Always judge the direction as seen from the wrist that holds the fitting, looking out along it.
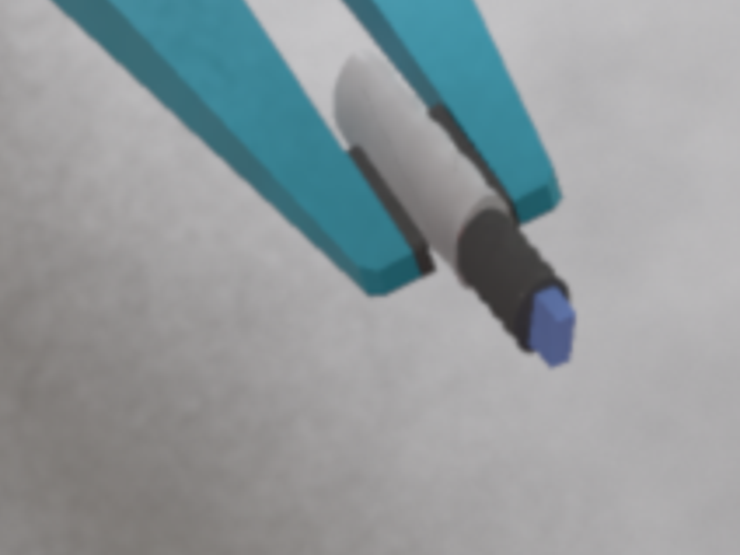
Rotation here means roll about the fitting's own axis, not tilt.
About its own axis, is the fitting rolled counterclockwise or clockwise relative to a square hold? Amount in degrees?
17° counterclockwise
